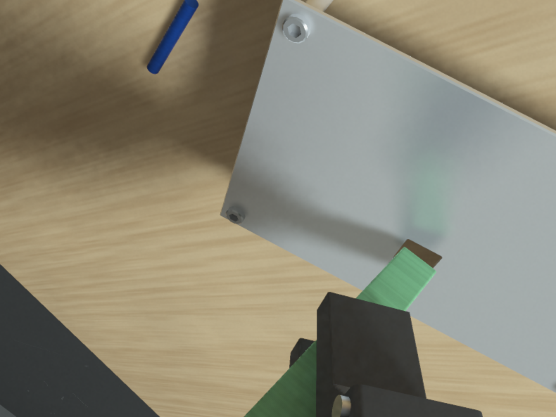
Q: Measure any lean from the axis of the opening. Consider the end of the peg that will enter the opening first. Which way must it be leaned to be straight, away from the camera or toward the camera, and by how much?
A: Toward the camera, 12.9°
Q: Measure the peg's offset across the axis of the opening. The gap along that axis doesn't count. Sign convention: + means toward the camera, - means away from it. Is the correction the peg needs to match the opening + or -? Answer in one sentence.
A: The correction is -.
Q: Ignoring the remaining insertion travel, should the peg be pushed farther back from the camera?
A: Yes.
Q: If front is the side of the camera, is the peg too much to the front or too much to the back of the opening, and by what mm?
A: Too much to the front, 1.6 mm.
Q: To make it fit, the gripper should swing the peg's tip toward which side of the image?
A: Left
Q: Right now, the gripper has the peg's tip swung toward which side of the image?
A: Right
